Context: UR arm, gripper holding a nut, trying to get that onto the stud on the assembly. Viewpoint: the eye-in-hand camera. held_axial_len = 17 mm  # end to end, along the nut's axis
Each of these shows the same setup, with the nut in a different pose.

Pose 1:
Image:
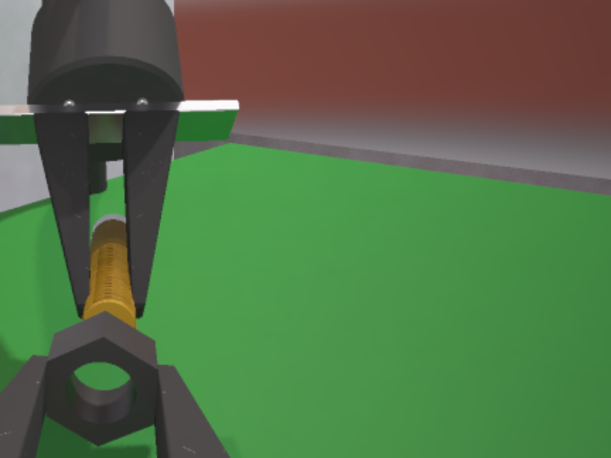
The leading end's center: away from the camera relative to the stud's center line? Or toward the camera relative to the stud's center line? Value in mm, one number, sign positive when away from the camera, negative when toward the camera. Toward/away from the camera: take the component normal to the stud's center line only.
2
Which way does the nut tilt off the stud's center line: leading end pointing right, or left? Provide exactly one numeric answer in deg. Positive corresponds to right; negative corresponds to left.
0
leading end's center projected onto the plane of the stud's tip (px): (105, 329)

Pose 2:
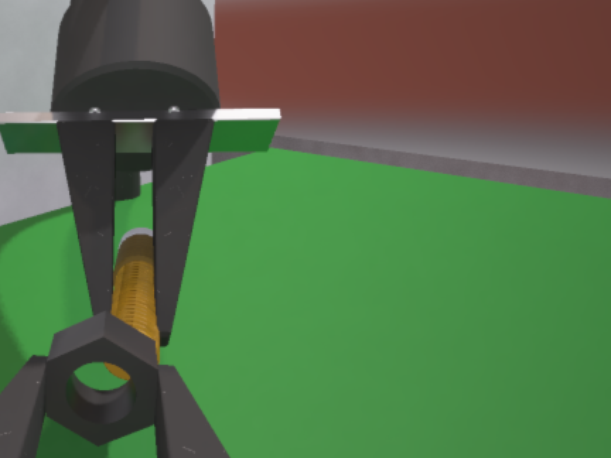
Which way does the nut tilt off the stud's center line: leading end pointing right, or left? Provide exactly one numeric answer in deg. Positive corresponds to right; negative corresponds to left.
-4
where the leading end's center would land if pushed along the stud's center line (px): (104, 353)
